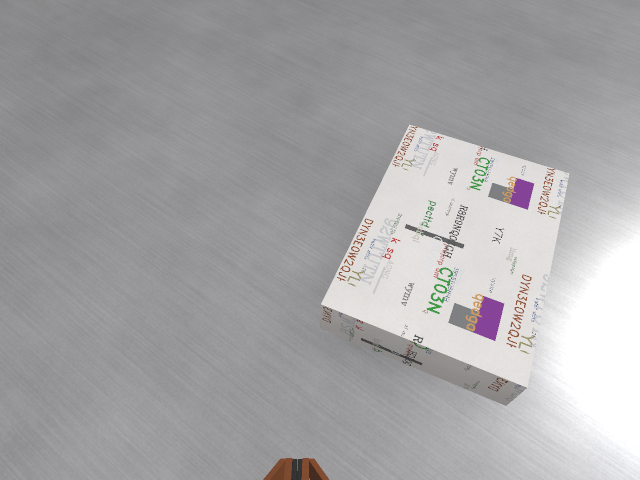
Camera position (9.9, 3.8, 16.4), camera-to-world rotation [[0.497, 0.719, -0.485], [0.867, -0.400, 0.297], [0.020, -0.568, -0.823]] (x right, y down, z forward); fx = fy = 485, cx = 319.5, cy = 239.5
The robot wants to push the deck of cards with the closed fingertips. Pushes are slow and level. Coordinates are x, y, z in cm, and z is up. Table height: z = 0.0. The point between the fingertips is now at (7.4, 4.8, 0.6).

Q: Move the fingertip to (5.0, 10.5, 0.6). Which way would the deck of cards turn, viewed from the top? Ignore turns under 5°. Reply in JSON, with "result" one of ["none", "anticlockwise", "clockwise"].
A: {"result": "none"}

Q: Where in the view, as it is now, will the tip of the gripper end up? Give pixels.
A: (405, 315)

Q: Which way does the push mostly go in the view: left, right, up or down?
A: up

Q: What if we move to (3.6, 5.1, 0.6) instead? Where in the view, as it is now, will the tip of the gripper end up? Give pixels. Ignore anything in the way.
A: (251, 355)
